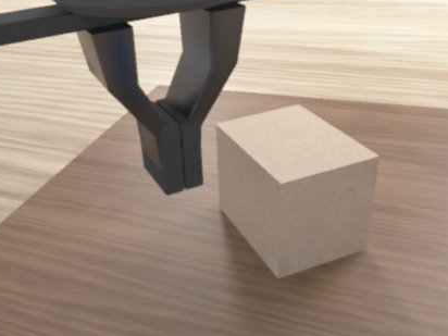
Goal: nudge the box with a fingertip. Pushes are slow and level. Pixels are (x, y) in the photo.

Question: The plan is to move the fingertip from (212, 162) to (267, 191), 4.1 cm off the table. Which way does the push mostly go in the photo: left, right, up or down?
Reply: right

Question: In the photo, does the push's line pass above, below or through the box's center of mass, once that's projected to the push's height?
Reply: Below it

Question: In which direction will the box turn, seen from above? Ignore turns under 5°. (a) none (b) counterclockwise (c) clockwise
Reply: b
